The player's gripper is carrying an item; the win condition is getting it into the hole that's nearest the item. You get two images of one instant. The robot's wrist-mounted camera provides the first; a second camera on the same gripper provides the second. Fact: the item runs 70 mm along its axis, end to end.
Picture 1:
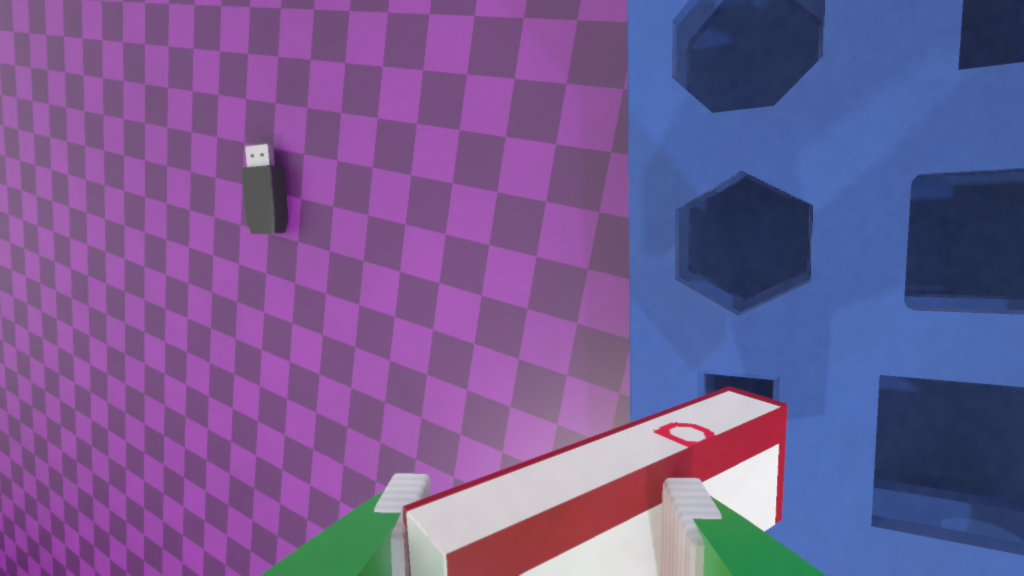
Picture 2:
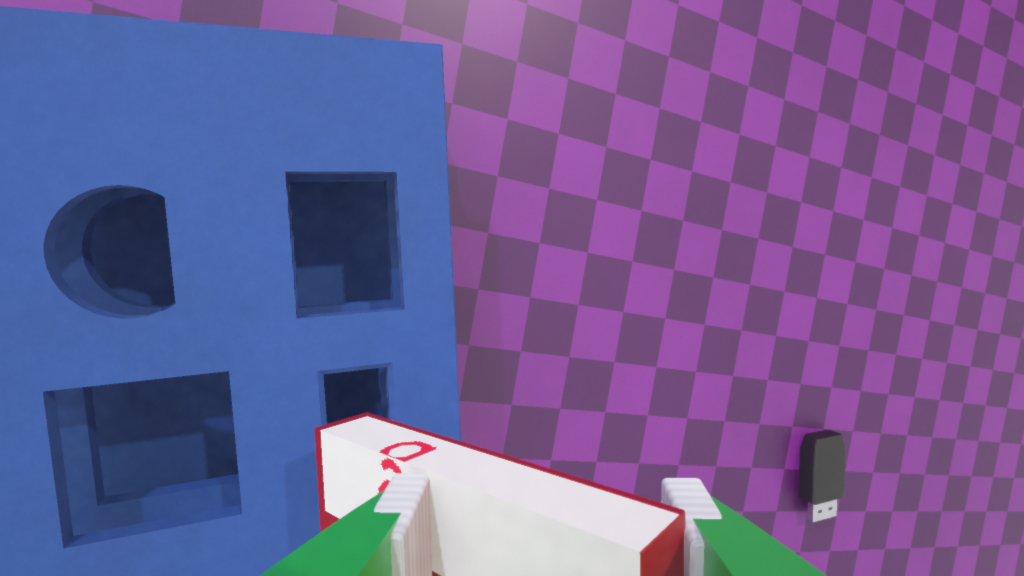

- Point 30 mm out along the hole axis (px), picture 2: [373, 476]
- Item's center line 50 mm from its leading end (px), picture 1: [554, 550]
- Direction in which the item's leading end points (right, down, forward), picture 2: [-0.76, -0.03, 0.65]
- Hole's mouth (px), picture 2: [359, 424]

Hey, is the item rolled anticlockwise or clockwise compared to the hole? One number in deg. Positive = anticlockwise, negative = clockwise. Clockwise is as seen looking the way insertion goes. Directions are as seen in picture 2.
-1
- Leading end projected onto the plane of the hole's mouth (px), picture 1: [759, 419]
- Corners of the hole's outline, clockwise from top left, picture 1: [703, 374], [773, 381], [770, 492], [702, 479]
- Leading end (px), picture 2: [344, 474]
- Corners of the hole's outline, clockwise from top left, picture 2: [323, 375], [387, 368], [394, 470], [331, 482]
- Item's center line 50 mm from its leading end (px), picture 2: [534, 562]
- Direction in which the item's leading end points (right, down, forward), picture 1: [0.83, -0.12, 0.55]
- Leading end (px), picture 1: [755, 450]
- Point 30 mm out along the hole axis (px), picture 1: [721, 494]

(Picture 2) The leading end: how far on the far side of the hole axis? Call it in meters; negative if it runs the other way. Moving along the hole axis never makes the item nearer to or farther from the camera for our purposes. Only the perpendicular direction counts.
0.0033

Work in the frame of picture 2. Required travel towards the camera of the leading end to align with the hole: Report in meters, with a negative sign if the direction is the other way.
0.0033

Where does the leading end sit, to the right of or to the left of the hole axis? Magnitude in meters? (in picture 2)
Left, 0.0052 m

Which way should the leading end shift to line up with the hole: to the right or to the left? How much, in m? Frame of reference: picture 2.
Right, 0.0052 m
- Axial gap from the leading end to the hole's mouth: 0.0177 m
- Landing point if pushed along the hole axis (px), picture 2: [339, 443]
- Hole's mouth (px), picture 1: [736, 432]
